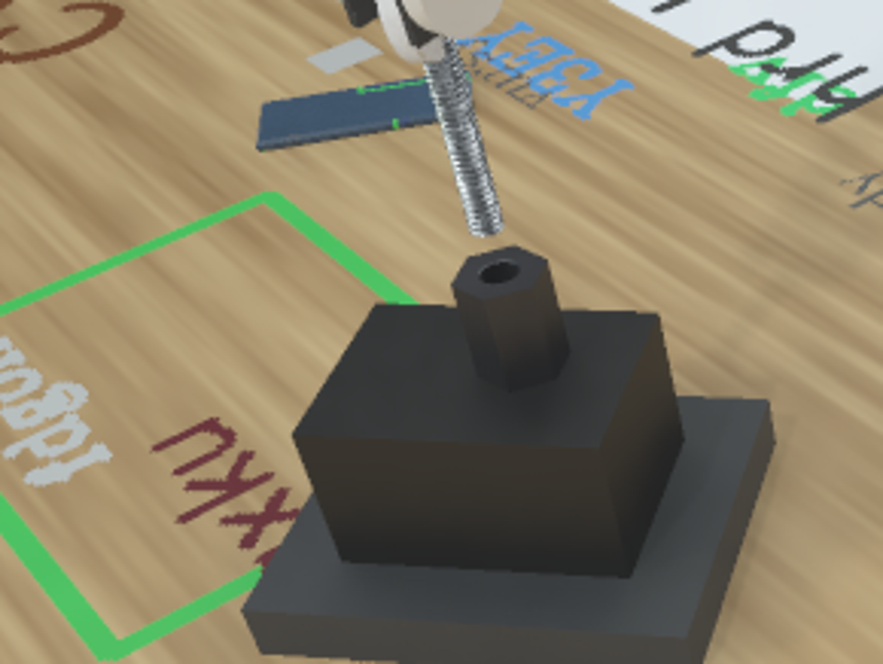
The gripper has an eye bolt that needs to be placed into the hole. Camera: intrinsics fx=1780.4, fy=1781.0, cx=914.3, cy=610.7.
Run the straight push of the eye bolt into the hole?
Yes. It's lined up and straight, so guide it straight in.
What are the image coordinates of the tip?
(487, 229)
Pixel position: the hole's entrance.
(499, 272)
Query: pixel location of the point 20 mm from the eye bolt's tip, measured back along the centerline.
(441, 60)
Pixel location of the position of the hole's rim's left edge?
(479, 276)
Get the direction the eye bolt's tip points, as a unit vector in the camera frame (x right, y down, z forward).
[0.07, 0.72, 0.69]
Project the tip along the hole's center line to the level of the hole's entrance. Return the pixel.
(499, 271)
